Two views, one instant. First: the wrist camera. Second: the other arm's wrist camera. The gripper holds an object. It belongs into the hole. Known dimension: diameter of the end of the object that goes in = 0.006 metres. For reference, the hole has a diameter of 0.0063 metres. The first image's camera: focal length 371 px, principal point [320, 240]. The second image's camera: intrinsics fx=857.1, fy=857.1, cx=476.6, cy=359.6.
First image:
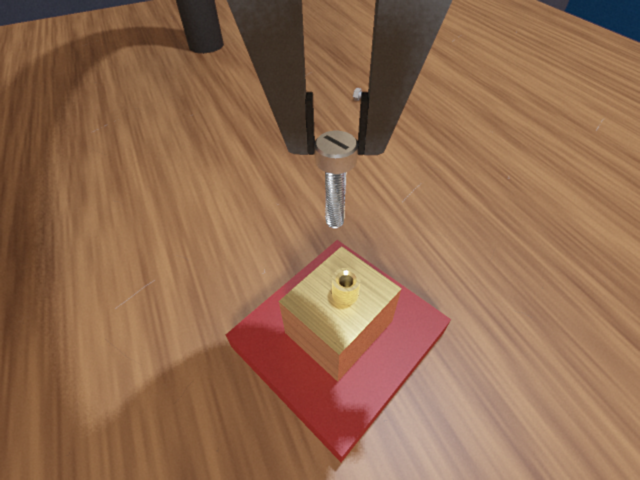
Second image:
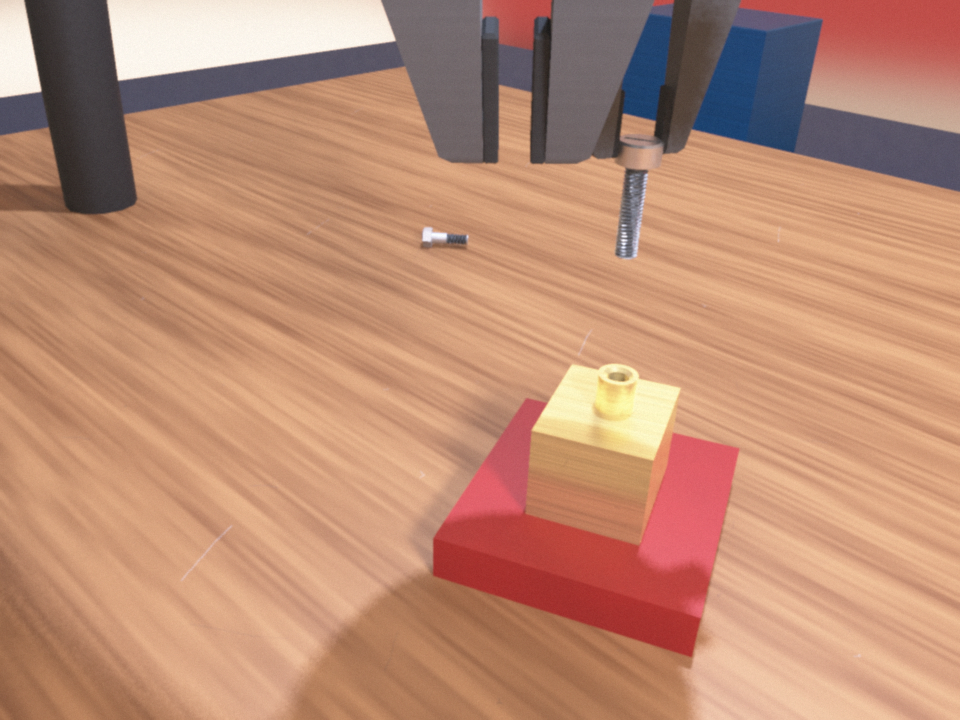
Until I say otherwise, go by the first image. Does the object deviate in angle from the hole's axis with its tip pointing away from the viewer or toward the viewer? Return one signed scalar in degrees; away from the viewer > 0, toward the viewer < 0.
0
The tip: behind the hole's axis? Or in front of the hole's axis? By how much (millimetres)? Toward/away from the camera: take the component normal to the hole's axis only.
4.1 mm in front
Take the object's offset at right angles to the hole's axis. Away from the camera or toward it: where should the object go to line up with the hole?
Away from it
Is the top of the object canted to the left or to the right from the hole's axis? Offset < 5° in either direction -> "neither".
neither
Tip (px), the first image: [334, 221]
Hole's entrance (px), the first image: [346, 279]
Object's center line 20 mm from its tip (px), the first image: [335, 173]
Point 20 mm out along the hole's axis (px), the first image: [348, 248]
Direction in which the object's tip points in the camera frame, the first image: [0.02, 0.63, 0.77]
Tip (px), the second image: [625, 255]
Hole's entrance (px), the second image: [618, 374]
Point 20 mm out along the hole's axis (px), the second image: [626, 311]
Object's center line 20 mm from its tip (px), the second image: [635, 180]
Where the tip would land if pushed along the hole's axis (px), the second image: [609, 383]
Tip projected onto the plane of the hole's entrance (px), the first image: [333, 287]
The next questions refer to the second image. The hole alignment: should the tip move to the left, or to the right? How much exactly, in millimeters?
2.2 mm right
